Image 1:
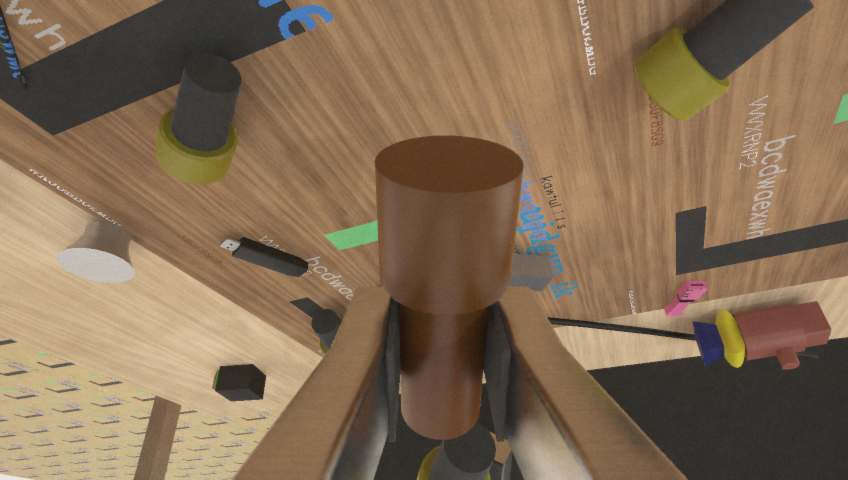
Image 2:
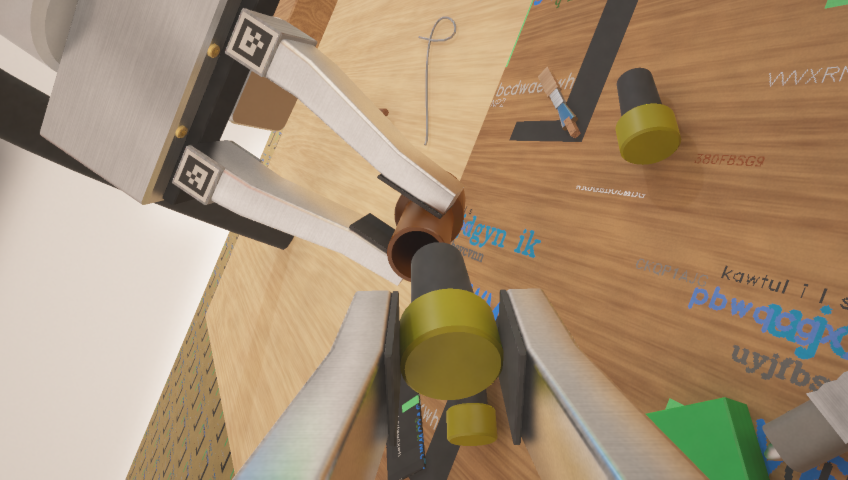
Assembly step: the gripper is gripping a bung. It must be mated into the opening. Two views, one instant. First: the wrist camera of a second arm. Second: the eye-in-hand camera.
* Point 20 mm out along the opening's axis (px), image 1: (438, 455)
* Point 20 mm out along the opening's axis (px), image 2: (410, 280)
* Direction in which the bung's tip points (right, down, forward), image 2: [-0.07, -0.55, 0.84]
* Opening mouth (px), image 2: (417, 255)
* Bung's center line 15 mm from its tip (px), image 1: (461, 465)
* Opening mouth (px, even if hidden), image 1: (440, 407)
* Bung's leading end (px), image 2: (437, 264)
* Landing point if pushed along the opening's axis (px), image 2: (442, 239)
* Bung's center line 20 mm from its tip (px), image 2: (444, 308)
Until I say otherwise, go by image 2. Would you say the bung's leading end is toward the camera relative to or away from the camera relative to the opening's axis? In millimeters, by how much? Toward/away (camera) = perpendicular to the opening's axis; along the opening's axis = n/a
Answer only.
8 mm toward
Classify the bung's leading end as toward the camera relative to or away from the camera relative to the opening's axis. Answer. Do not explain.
Toward
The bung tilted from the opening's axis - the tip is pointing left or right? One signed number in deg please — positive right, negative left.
-12
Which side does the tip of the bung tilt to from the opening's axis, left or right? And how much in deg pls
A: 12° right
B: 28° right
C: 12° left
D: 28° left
C
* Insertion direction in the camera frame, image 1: [0.01, -0.86, -0.51]
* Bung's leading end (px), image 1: (469, 446)
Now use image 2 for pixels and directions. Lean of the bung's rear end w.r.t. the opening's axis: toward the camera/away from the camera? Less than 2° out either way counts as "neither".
Away
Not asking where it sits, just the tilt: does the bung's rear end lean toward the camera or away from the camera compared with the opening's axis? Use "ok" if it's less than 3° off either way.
Away
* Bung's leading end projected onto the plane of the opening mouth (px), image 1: (473, 395)
